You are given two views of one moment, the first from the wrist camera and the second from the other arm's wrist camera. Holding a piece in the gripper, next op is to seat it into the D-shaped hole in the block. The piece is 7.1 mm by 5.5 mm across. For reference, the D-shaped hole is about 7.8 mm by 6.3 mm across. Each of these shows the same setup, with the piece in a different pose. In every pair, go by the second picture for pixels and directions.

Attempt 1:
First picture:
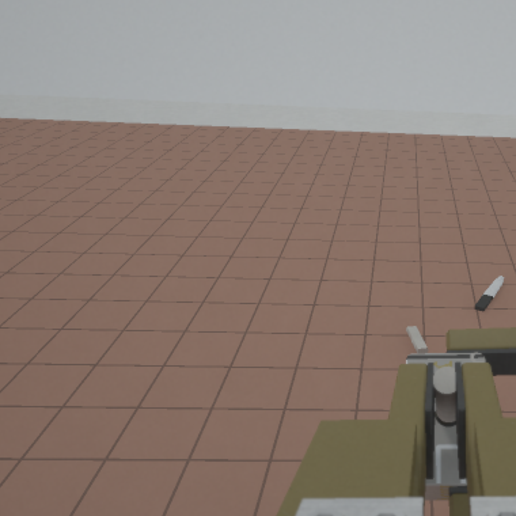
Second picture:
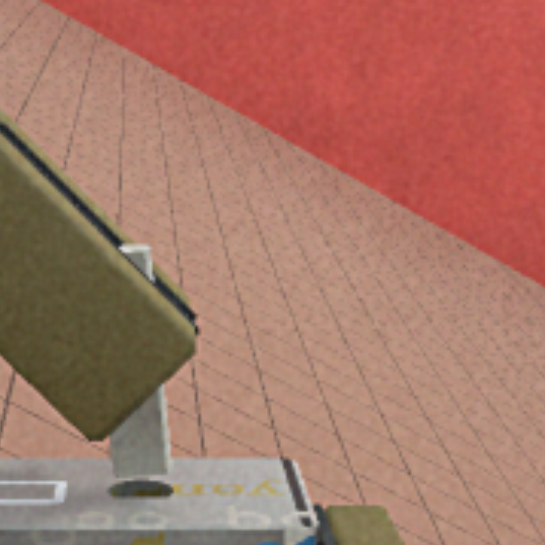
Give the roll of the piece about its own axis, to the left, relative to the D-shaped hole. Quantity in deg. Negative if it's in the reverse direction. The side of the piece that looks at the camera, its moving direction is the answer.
0
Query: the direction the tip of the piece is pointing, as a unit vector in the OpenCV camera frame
[0.10, 0.97, 0.20]

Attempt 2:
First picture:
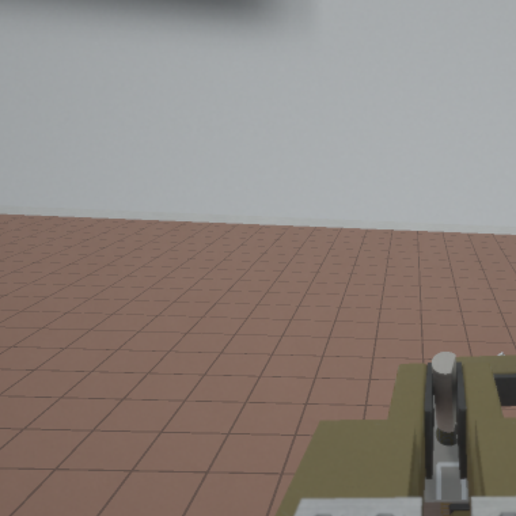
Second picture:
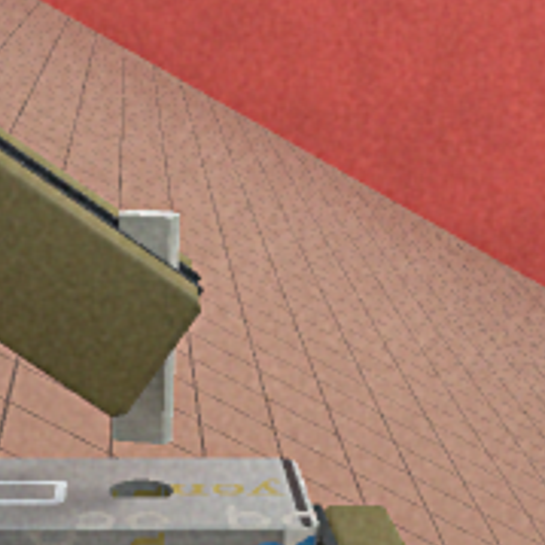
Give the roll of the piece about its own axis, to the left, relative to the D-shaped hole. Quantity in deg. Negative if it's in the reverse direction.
13
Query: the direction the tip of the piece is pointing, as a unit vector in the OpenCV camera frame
[-0.03, 0.98, 0.19]
